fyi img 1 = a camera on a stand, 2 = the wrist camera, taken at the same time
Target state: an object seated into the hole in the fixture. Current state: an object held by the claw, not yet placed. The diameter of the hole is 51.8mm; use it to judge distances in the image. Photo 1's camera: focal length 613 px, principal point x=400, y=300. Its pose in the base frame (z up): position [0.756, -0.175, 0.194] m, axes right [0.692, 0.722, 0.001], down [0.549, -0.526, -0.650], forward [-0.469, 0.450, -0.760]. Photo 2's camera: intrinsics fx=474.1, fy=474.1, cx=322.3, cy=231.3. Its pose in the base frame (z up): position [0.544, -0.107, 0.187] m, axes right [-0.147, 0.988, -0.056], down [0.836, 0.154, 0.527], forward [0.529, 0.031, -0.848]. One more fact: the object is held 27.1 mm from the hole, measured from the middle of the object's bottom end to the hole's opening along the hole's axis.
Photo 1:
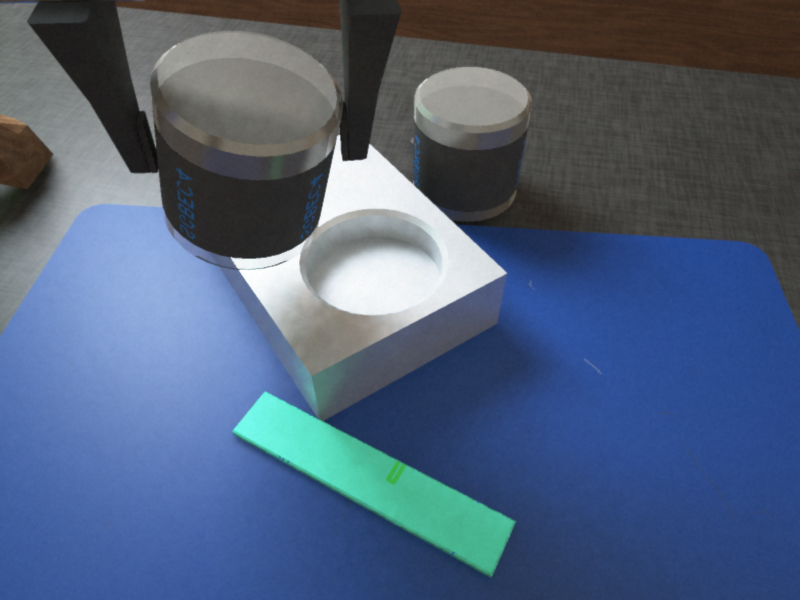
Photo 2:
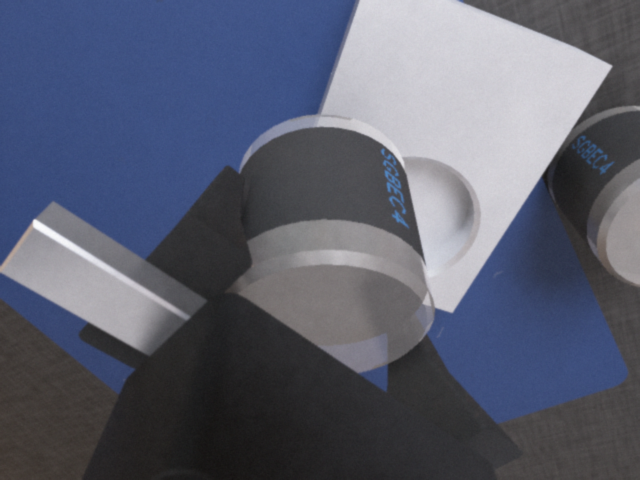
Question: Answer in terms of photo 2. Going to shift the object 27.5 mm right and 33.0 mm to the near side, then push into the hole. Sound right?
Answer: Not yet. That move goes the wrong way. Swing the object's tail end 3° left and 15° to the near side, pivoting on its leading end. Shift the object 27.5 mm right and 33.0 mm to the far side. Then guide it straight in.
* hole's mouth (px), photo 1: x=373, y=257
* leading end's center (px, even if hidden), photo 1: x=243, y=213
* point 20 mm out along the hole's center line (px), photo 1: x=372, y=217
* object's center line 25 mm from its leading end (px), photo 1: x=246, y=157
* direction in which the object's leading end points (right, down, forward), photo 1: [-0.24, 0.55, 0.80]
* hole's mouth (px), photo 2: x=406, y=224
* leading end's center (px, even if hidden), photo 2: x=322, y=182
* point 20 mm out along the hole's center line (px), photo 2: x=411, y=253
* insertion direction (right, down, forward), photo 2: [0.06, -0.53, 0.85]
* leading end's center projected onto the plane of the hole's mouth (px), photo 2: x=326, y=148
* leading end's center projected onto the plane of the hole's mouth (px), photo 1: x=257, y=269
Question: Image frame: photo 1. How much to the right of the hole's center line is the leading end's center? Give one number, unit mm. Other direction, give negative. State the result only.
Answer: -42.9
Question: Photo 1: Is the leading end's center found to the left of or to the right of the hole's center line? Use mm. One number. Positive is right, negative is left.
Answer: -42.9
